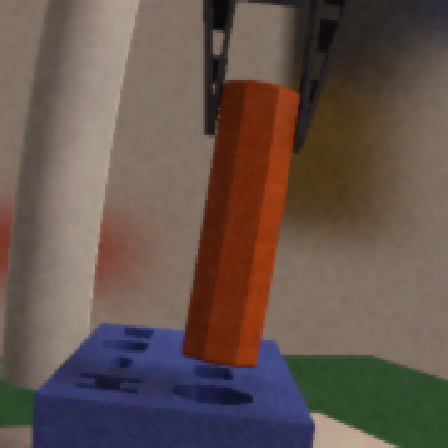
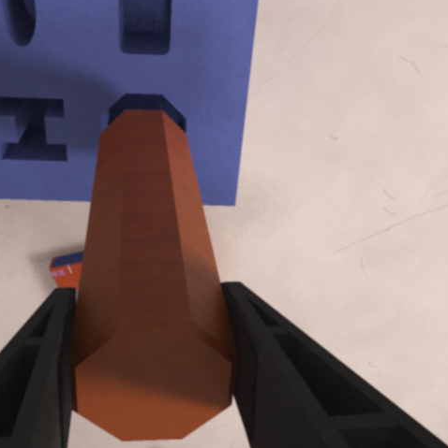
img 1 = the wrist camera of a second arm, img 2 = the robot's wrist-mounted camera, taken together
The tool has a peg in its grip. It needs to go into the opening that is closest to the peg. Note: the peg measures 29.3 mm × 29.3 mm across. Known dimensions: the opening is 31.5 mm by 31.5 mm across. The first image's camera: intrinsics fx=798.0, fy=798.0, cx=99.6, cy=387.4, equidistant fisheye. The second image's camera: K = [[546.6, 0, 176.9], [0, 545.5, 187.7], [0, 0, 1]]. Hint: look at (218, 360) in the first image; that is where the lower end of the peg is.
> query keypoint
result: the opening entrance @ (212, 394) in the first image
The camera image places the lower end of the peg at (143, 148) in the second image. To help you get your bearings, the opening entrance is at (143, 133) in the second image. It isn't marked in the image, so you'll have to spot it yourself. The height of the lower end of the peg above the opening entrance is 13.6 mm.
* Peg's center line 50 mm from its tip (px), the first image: (239, 233)
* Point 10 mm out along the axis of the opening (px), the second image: (142, 145)
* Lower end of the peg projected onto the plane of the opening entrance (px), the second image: (144, 132)
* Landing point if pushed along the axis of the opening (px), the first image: (214, 394)
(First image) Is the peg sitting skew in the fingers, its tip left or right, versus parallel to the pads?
Right
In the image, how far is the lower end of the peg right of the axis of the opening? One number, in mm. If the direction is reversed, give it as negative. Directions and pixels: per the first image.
1
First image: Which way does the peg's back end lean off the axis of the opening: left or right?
Right
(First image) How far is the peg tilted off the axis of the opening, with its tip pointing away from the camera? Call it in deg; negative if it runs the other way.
-3
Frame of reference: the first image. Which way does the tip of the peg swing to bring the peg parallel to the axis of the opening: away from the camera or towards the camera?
Away
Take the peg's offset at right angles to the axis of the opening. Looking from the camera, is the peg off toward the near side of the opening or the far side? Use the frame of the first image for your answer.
Far side
